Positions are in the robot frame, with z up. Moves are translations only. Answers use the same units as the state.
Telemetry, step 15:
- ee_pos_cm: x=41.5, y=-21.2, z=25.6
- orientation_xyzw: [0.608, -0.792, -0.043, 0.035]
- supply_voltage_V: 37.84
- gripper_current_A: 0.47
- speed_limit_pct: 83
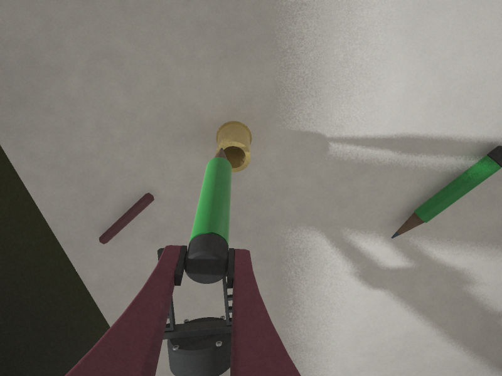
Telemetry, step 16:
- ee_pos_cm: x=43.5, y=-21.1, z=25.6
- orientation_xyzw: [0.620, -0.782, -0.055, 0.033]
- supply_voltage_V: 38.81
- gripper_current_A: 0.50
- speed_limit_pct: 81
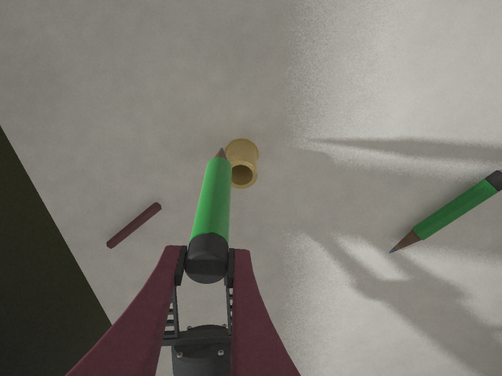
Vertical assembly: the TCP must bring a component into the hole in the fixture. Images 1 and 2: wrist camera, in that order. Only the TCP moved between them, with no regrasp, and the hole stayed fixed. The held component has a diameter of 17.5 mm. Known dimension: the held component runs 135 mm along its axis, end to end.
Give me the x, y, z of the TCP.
x=43.5, y=-21.1, z=25.6
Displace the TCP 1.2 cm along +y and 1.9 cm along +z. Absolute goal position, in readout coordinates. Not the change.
x=43.5, y=-19.9, z=27.5
